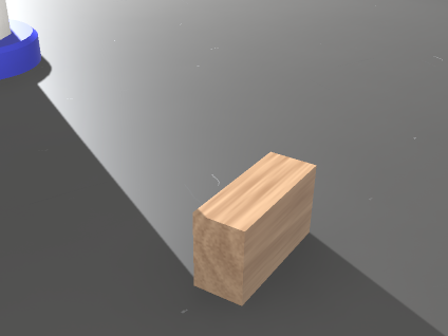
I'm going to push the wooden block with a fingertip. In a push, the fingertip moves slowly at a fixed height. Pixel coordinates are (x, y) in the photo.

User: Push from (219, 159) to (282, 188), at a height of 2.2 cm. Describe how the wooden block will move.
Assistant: It slides, and turns clockwise by about 35° (seen from above).
